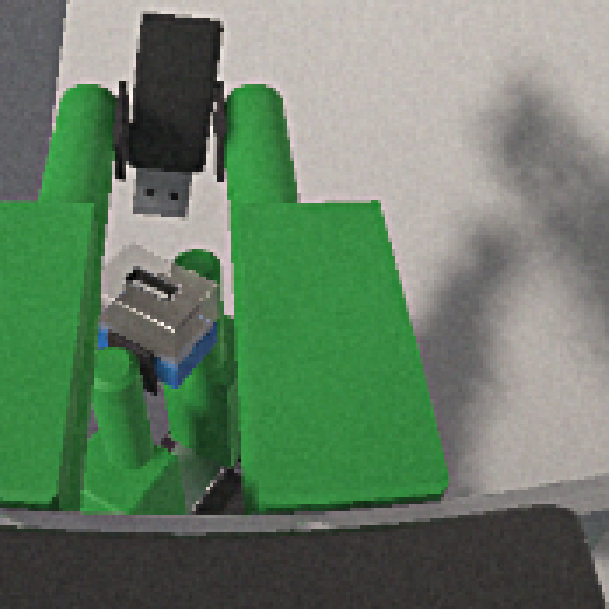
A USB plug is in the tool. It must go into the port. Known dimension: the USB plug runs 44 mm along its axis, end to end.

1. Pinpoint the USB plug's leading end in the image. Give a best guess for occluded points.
[159, 211]
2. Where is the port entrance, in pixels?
[152, 284]
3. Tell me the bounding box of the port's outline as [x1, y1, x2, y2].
[123, 266, 181, 302]
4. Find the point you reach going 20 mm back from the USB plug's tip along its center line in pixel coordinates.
[169, 130]
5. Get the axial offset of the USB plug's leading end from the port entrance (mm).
20.0
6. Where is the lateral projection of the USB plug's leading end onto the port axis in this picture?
[149, 221]
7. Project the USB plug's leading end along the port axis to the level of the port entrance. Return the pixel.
[161, 273]
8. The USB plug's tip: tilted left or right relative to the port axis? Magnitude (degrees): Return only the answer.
7° left
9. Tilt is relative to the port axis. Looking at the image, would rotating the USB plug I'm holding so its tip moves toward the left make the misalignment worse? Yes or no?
Yes
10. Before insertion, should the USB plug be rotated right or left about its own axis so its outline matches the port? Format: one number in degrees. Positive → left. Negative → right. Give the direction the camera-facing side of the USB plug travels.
33
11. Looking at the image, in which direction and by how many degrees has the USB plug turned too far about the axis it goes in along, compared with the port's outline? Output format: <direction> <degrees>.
counterclockwise 33
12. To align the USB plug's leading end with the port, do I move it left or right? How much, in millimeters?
2.3 mm left
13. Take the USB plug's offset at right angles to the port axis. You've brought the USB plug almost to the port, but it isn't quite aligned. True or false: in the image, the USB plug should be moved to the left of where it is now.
True
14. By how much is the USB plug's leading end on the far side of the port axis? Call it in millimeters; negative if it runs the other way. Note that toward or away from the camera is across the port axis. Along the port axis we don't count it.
3.4
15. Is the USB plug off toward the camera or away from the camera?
away from the camera
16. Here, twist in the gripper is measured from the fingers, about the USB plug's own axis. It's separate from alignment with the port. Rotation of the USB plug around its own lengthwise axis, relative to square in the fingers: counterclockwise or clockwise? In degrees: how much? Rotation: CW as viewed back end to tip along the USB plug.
1° counterclockwise
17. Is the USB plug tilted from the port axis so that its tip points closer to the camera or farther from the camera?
Closer
